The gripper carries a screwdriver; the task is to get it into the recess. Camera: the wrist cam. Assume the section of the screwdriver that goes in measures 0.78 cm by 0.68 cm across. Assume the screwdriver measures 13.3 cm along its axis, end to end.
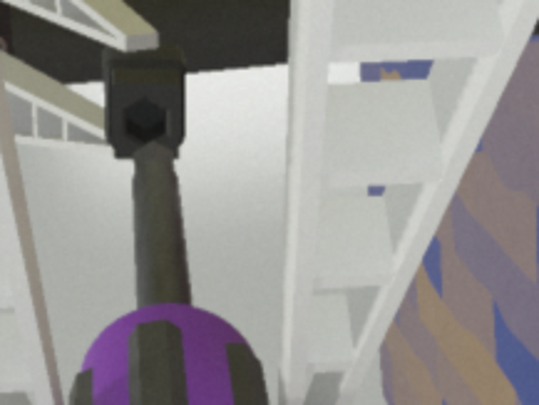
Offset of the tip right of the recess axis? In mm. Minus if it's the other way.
1
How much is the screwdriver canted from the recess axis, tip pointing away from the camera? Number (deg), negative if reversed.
0
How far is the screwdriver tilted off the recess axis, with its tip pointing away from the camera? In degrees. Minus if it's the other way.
0
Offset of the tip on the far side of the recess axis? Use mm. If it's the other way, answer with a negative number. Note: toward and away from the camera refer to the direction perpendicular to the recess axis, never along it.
-3
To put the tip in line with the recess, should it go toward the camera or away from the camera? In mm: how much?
Away, 3 mm
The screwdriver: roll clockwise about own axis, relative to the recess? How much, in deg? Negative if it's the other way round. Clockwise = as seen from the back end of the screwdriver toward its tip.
-4
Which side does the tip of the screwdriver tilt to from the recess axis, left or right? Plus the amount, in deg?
0 degrees
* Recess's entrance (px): x=146, y=122
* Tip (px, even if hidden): x=153, y=162
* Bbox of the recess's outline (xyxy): [126, 101, 166, 143]
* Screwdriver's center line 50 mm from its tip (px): x=162, y=281
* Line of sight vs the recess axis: 18 degrees
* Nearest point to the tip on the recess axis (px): x=150, y=178
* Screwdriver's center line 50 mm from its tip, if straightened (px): x=162, y=281
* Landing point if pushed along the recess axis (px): x=149, y=107
